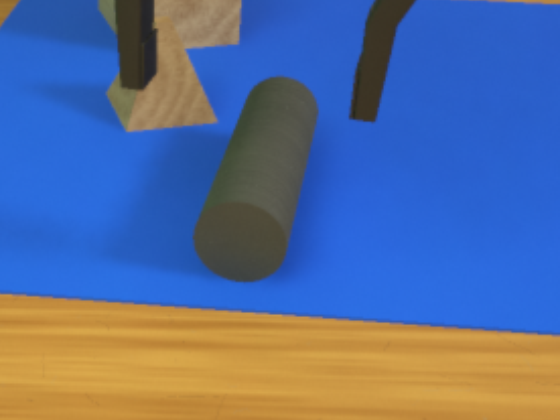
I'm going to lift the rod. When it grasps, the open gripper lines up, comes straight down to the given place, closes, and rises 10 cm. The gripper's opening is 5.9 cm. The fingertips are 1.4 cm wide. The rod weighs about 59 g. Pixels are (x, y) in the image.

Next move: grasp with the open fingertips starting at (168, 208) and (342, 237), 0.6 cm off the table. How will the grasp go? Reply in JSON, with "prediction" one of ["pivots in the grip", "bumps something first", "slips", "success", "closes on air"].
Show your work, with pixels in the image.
Way in: clear.
The fingers overlap it by 2.3 cm from their tips.
Width at the pads: 2.9 cm
Once gripped, the pads press on it head-on.
Weight: about 59 g
Center of mass: (263, 168), 2.3 cm horizontally from the middle of where it's gripped
The pads can hold that.
Answer: {"prediction": "success"}
